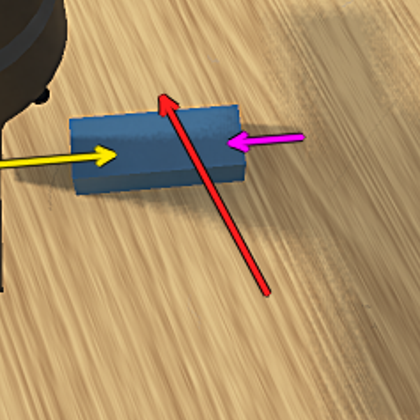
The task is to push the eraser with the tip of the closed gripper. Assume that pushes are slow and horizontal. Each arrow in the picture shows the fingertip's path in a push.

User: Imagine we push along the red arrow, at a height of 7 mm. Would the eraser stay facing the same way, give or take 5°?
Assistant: No.
